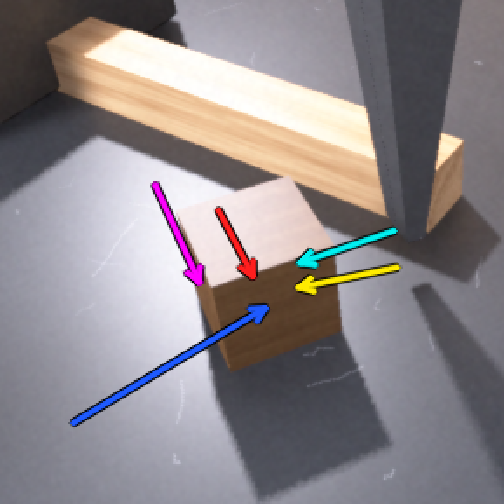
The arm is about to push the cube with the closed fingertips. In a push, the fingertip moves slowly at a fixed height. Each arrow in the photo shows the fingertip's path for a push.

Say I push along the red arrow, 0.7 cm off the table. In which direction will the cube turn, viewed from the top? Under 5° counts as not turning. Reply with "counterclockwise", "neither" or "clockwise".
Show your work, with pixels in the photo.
The push goes from (218, 209) to (253, 276).
In the photo, it goes mostly down.
The center of mass is at (260, 271). Projected to the push's height, it's at (264, 294).
The push's line passes through the center of mass.
Pushing down, through the center of mass, slides it with almost no turn.
Answer: neither
